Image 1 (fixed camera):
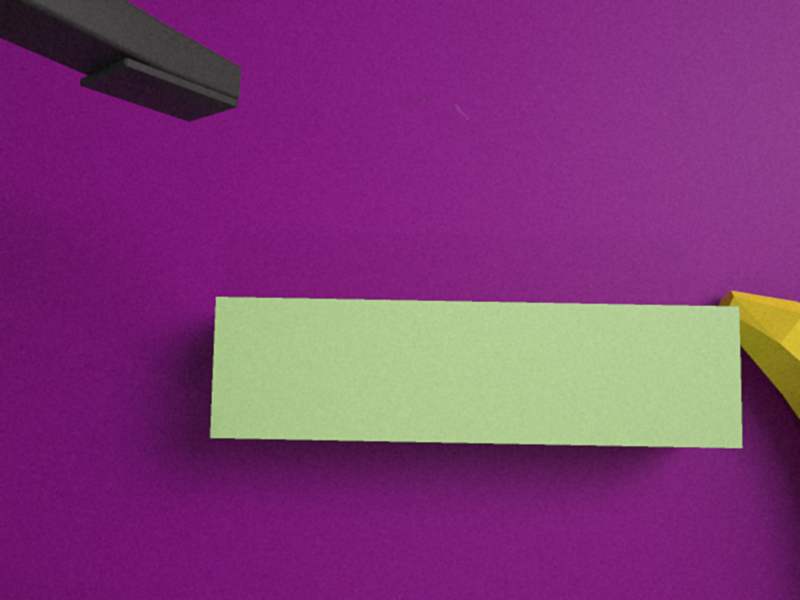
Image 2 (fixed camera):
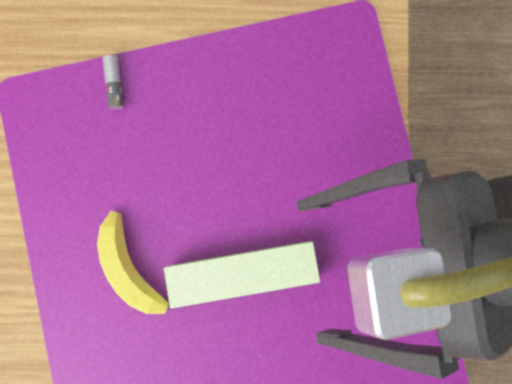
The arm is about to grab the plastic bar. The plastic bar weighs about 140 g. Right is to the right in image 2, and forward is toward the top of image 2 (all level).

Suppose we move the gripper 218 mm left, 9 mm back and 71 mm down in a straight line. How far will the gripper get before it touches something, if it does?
About 185 mm
